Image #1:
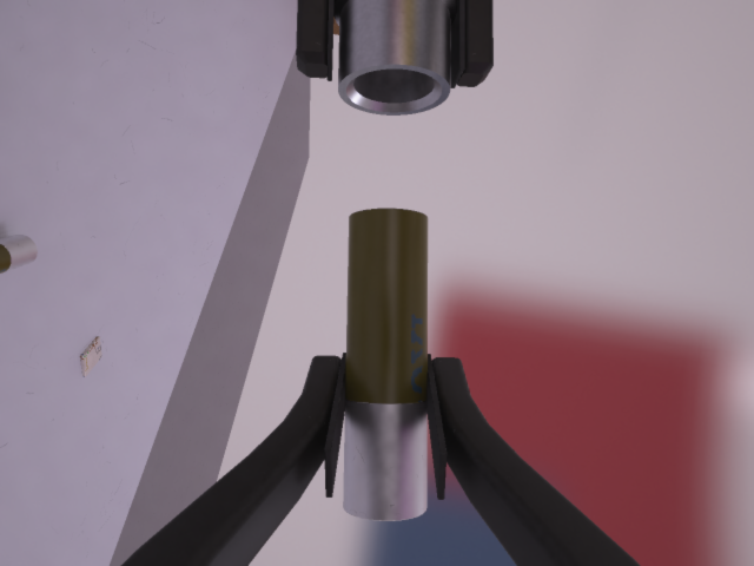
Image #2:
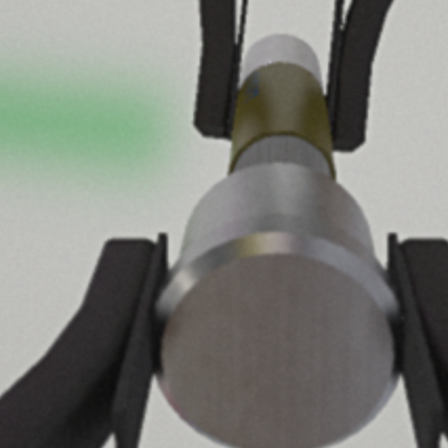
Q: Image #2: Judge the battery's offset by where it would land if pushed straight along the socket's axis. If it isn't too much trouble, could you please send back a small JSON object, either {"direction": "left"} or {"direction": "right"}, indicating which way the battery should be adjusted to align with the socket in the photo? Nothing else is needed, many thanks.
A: {"direction": "left"}

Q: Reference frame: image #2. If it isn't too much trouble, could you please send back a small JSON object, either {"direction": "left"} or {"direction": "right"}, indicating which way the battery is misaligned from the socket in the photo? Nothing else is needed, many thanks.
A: {"direction": "right"}

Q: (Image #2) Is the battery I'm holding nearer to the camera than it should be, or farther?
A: It's farther than it should be.
